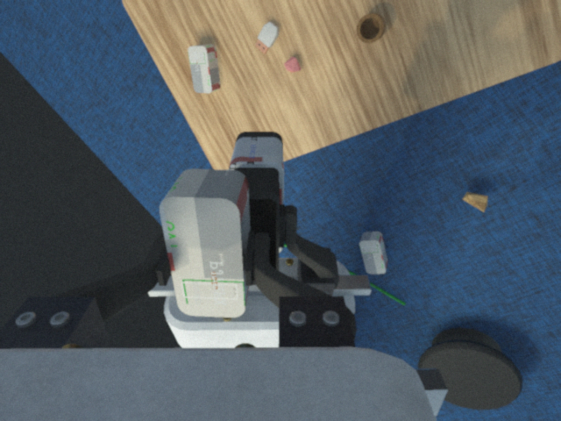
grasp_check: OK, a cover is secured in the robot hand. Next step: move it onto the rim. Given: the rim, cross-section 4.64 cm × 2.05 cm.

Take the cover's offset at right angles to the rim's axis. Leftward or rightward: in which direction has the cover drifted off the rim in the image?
Leftward

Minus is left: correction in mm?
15.2 mm

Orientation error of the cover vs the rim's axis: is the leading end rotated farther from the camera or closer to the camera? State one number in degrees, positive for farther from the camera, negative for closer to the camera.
-1

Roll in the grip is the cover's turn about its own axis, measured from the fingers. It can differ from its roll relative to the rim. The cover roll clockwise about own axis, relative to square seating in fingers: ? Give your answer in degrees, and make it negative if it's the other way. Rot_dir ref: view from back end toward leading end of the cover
0

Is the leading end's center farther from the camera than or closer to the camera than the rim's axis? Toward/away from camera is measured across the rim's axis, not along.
closer

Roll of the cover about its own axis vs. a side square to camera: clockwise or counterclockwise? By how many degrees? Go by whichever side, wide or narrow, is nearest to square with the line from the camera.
counterclockwise, 21°

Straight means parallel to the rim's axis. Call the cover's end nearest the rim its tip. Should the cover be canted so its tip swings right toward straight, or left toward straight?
Left

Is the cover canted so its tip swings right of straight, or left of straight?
Right
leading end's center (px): (218,229)
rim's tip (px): (254,242)
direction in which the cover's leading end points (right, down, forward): [0.05, -0.51, 0.86]
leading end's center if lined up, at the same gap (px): (254,246)
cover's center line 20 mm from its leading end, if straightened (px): (210,261)
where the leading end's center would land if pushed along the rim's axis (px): (219,225)
